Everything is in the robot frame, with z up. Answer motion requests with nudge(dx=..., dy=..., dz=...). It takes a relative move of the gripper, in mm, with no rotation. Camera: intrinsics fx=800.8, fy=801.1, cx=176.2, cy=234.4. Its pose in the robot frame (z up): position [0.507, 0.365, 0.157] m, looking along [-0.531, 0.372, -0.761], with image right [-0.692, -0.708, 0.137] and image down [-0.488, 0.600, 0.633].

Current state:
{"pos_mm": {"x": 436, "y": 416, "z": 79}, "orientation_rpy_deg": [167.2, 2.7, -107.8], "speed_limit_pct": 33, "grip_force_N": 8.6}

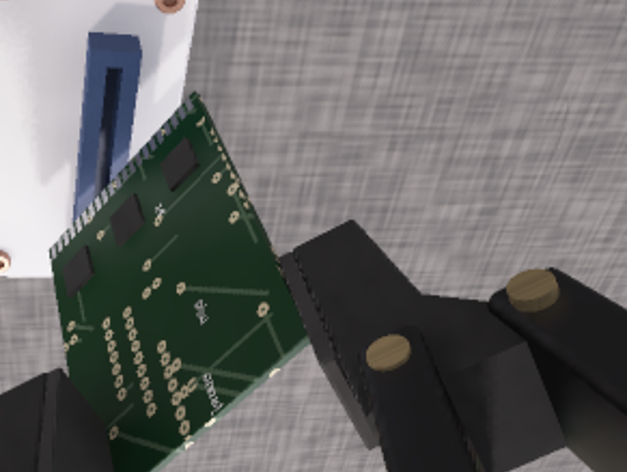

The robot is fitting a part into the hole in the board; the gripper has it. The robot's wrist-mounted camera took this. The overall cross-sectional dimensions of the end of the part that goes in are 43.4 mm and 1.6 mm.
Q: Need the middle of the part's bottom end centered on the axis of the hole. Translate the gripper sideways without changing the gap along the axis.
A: nudge(dx=1, dy=3, dz=0)
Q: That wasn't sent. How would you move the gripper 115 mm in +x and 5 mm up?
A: nudge(dx=115, dy=0, dz=5)
